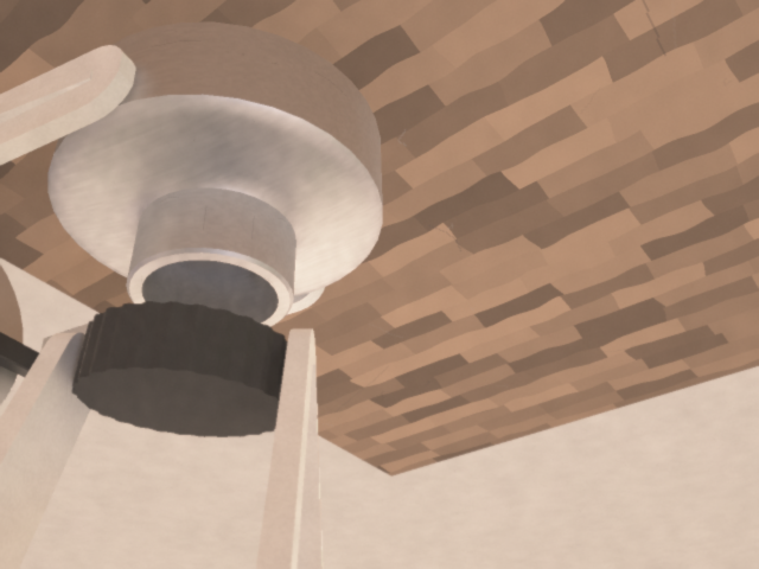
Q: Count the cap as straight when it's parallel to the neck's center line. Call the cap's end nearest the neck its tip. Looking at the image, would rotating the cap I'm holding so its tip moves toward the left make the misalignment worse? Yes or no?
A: No

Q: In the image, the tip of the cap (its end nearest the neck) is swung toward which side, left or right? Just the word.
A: right

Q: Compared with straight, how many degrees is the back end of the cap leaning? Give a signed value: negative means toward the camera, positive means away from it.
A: +6°

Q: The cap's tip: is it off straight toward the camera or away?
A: Toward, by 6°.

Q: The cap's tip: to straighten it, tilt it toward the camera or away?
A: Away, by 6°.

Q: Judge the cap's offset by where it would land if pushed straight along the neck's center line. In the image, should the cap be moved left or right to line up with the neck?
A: Right

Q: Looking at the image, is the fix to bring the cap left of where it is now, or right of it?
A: The fix is to bring it right.

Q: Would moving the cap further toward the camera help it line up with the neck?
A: No

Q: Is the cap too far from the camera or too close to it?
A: Too close to the camera, by 8.2 mm.
